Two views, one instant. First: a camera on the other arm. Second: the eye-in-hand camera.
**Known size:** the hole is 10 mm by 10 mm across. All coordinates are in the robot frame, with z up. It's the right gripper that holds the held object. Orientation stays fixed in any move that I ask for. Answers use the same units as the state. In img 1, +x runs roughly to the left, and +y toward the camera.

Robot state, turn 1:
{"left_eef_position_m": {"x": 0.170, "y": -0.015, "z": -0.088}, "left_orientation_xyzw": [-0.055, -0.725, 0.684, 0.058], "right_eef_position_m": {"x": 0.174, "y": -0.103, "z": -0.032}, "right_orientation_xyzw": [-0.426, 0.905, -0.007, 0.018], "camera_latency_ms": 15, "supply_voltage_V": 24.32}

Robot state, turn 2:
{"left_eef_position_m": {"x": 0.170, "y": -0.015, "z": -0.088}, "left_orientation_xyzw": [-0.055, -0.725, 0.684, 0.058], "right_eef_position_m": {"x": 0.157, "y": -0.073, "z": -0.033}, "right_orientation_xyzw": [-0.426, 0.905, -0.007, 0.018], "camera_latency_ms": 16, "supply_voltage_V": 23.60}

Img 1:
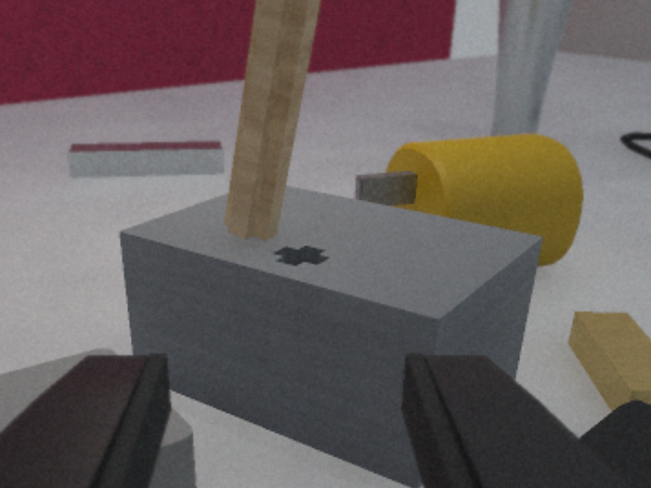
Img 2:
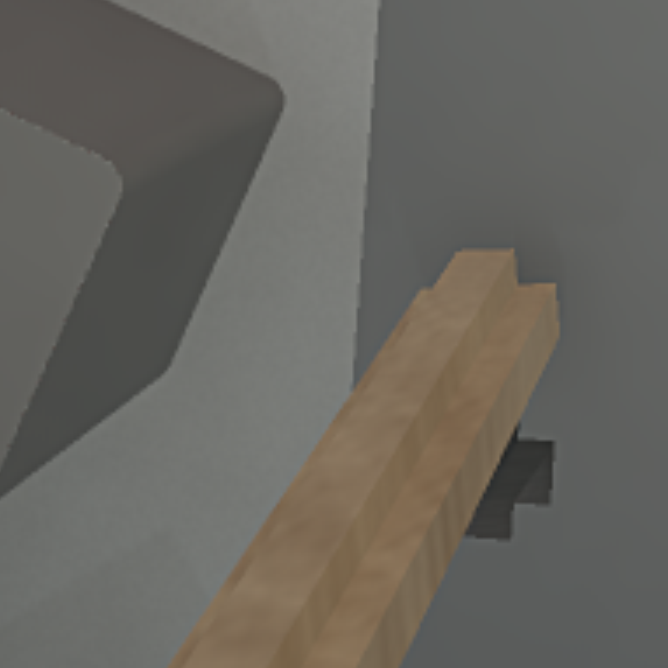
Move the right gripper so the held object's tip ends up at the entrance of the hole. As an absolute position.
{"x": 0.149, "y": -0.064, "z": -0.035}
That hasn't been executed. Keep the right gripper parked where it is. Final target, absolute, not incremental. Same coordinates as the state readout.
{"x": 0.157, "y": -0.073, "z": -0.033}
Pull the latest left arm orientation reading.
[-0.055, -0.725, 0.684, 0.058]
